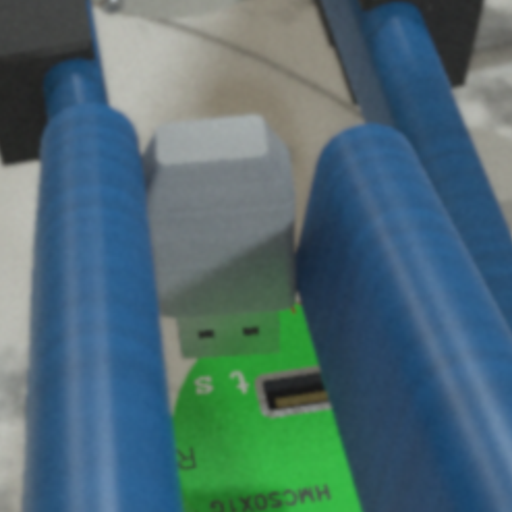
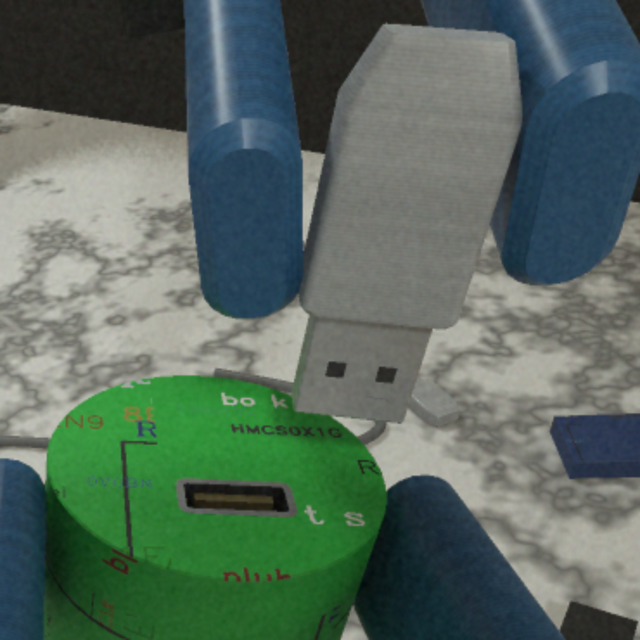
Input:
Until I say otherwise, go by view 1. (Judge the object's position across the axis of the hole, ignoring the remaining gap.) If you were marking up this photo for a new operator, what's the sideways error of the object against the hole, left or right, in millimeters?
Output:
Left, 10 mm
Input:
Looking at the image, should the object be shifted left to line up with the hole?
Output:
No
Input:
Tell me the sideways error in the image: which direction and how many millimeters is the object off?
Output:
Left, 10 mm
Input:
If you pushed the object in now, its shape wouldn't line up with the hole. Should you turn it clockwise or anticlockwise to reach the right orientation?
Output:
Turn it anticlockwise.
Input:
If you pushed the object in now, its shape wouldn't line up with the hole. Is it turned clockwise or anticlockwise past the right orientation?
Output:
It's turned clockwise past it.
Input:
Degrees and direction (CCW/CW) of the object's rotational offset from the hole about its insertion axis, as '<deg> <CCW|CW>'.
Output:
7 CW
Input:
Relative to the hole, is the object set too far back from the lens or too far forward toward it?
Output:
Too far forward toward the lens, 2 mm.
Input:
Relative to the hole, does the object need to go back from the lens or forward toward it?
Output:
Back from the lens, 2 mm.
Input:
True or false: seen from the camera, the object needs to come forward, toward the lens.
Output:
False
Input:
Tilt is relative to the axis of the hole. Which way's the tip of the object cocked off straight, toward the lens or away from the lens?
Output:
Away
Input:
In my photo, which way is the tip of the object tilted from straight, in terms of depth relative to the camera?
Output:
Away from the camera
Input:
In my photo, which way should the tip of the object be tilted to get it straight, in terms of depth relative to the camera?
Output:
Toward the camera
